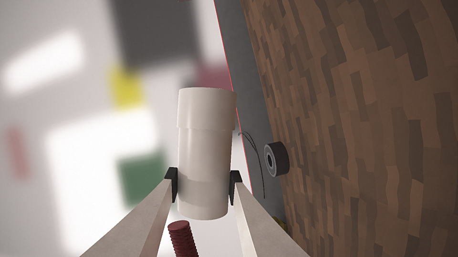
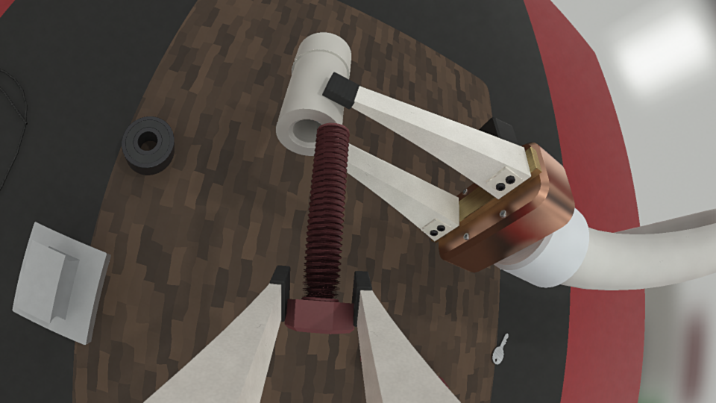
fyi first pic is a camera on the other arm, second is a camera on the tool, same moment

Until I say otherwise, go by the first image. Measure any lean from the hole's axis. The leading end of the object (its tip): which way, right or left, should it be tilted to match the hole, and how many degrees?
Right, 13°
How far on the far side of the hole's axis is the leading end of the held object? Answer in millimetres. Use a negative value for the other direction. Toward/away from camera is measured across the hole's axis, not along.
-6.7
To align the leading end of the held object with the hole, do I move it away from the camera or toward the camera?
away
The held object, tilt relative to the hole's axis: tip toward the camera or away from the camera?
away
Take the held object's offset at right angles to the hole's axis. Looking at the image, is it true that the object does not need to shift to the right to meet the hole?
No
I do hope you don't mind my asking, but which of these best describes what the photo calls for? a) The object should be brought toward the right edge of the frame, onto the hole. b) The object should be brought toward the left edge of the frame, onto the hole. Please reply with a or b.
a
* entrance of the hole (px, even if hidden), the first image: (202, 209)
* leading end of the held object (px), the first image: (177, 224)
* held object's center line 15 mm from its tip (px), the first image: (183, 243)
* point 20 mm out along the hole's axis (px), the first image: (202, 233)
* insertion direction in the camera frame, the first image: [0.06, -1.00, -0.02]
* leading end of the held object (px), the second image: (333, 130)
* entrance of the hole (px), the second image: (308, 133)
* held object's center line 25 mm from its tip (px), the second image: (329, 179)
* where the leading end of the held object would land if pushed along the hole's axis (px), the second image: (334, 118)
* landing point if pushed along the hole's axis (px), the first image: (177, 212)
